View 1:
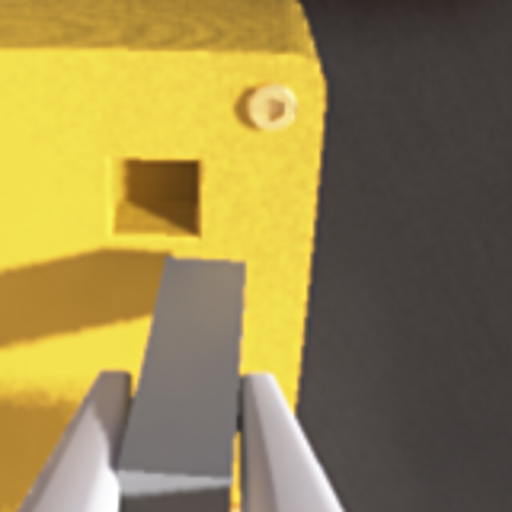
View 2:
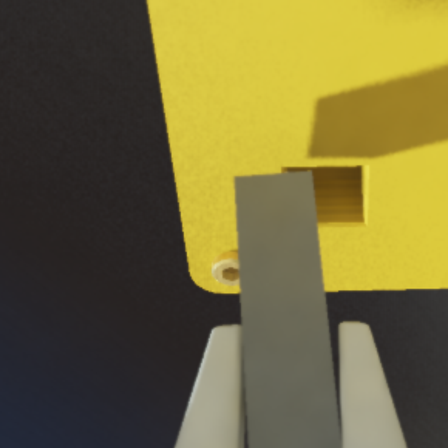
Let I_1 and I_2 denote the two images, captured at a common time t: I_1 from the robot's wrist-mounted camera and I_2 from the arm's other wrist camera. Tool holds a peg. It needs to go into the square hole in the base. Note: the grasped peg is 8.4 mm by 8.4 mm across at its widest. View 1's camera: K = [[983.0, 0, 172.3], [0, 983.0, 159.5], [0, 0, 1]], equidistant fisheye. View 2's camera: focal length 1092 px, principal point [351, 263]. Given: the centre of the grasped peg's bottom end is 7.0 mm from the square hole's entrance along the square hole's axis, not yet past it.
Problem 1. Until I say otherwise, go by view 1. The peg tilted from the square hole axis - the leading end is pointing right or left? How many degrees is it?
4° right
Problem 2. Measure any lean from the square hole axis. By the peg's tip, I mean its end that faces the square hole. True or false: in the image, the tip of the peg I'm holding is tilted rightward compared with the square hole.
True
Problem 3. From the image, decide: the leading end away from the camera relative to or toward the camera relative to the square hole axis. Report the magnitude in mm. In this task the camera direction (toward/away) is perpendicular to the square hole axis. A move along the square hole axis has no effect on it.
7.1 mm away
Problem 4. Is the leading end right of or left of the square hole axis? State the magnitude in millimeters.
5.8 mm right
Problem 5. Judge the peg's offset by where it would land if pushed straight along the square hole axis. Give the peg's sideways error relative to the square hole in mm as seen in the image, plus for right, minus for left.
+5.8 mm
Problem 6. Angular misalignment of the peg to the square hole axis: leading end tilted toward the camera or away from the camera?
Away
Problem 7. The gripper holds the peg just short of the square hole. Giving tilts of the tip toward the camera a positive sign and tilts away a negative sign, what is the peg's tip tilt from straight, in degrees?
-7°
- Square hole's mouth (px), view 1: [154, 200]
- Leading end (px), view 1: [205, 293]
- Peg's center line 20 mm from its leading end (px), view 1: [190, 399]
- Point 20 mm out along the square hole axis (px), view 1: [144, 308]
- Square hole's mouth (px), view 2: [325, 197]
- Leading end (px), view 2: [274, 196]
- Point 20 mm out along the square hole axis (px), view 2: [329, 328]
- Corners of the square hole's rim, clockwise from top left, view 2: [284, 169], [365, 167], [364, 224], [287, 225]
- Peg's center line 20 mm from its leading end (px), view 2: [287, 352]
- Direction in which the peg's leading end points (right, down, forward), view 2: [-0.10, -0.82, 0.57]
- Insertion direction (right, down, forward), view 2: [-0.04, -0.74, 0.67]
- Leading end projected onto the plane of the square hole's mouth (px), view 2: [275, 153]
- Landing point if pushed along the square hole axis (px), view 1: [205, 257]
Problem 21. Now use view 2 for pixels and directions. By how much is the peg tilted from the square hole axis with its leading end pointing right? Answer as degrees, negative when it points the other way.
-4
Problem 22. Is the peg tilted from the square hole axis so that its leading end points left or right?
Left
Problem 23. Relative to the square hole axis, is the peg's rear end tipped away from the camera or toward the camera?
Away
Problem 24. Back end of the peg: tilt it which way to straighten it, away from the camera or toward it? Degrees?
Toward the camera, 7°
